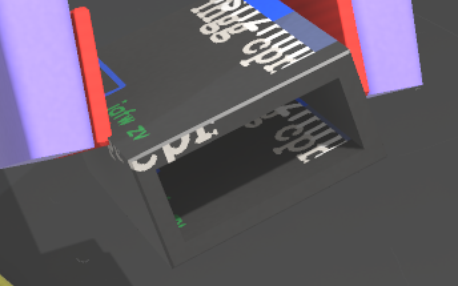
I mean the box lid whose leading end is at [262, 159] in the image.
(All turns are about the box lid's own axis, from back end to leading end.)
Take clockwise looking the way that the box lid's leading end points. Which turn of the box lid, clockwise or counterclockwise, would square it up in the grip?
counterclockwise

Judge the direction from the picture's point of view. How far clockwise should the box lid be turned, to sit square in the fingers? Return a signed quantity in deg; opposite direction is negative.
17
